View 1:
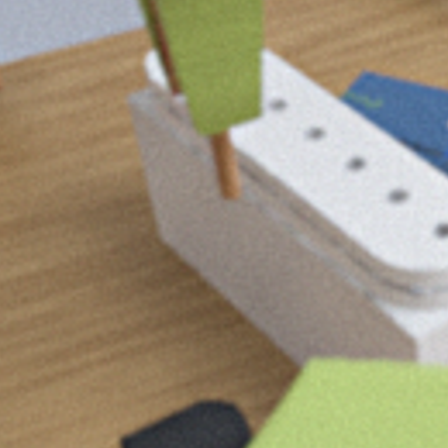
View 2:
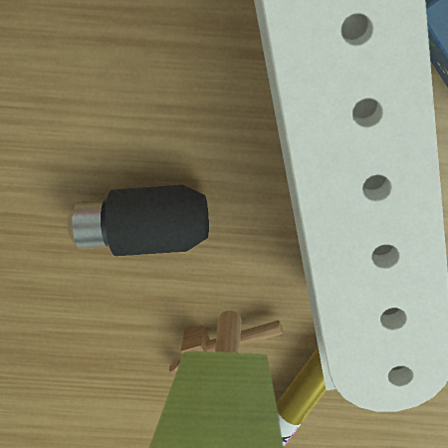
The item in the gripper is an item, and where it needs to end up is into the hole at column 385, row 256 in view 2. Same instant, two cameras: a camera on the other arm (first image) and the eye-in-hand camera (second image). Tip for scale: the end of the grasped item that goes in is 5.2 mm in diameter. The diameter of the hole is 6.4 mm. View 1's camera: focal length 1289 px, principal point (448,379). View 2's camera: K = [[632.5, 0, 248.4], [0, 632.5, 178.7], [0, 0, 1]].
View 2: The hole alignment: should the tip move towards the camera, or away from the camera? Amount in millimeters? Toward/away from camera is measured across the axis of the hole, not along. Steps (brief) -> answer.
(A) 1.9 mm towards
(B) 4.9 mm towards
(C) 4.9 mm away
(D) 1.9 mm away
View 2: tip at (229,318), hole at (385,256)
View 1: tip at (231,195), hole at (354,163)
Let g be the gap along the axis, d the offset away from view 2's camera, and s the offset to the right in view 2
s ≈ -37.3 mm
In view 2 it looks 2.5 mm out along the axis: 0.53 g + 0.83 d + 0.2 s = 2.5
In view 1 it looks -4.6 mm out along the axis: 0.81 g - 0.51 d + 0.3 s = -4.6
Solving: g = 11.2 mm, d = 4.9 mm
Answer: B
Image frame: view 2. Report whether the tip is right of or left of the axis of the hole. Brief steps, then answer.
Tip at (229,318), hole at (385,256)
Gap along the axis ≈ 11.2 mm
Pushed straight in, it lands at (231,291)
Its miss has a component of 156.7 px left
Scale that way ≈ 4.21 px/mm
Offset = 156.7 / 4.21 = 37.2 mm
Answer: Left
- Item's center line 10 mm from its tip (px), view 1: (225,160)
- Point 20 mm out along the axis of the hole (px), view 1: (347,97)
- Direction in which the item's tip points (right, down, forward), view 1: [0.03, 0.70, 0.72]
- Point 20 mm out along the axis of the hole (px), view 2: (403,305)
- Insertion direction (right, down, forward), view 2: [0.02, -0.39, 0.92]
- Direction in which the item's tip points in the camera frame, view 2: [0.02, -0.39, 0.92]
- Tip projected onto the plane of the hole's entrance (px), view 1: (238,231)
